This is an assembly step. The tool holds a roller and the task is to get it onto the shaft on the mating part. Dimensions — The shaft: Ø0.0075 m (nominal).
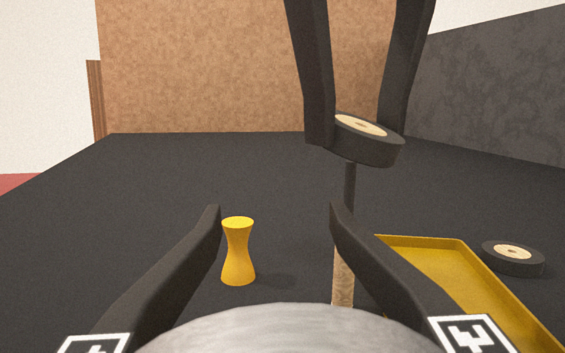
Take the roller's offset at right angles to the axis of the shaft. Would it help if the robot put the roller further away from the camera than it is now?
Yes
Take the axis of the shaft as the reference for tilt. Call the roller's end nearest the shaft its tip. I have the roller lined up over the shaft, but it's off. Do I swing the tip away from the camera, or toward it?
Toward the camera.
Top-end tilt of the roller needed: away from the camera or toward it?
The top end needs tilting 6° away from the camera.
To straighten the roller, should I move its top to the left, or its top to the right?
Top to the left
